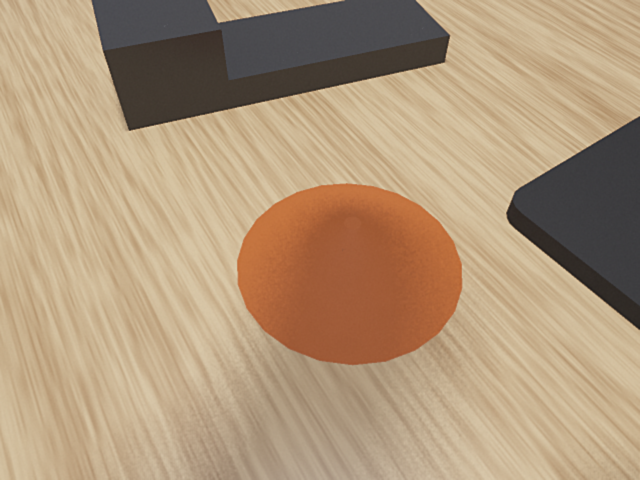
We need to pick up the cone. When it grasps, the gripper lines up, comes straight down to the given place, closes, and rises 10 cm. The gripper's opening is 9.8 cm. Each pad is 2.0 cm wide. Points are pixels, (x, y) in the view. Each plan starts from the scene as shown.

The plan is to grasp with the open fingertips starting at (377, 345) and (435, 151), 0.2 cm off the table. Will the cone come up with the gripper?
No

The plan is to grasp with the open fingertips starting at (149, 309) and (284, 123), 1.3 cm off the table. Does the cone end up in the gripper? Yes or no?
No

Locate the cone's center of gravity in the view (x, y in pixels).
(350, 252)
